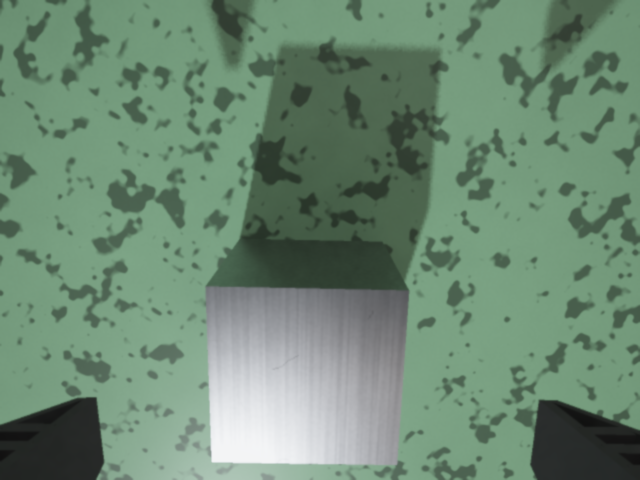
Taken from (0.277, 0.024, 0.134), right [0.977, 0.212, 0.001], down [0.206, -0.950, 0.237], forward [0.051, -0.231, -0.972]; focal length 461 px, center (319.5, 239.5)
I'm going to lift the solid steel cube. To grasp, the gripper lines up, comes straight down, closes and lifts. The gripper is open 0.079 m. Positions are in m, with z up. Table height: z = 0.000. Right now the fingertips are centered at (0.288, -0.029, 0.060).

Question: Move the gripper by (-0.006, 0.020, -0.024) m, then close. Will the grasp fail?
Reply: No.
